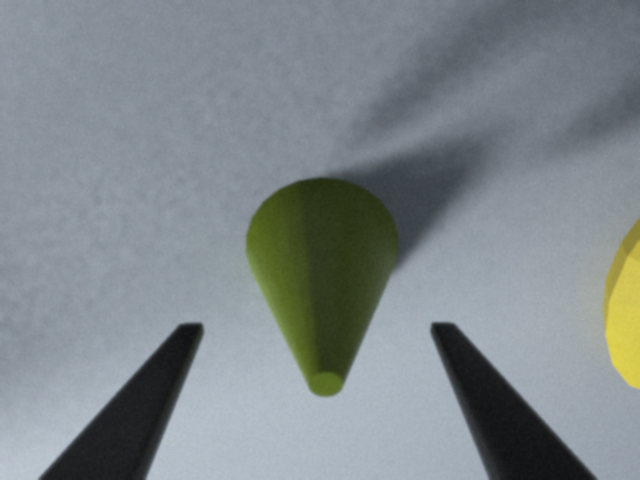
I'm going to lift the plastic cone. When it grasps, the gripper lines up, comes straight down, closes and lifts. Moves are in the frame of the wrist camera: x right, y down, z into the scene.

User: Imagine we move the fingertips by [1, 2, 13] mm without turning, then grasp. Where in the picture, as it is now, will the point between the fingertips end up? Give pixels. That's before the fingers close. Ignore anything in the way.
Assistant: [322, 325]

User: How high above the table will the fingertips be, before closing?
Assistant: 50 mm

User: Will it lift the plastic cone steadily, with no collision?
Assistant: Yes.

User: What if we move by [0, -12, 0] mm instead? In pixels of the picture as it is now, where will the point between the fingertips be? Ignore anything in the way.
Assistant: [317, 285]

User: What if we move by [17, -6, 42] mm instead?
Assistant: [359, 286]

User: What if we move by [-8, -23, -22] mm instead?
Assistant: [282, 252]

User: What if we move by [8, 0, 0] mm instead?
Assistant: [346, 327]

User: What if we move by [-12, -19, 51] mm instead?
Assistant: [289, 256]

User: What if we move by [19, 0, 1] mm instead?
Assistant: [383, 327]

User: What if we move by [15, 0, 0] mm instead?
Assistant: [369, 327]
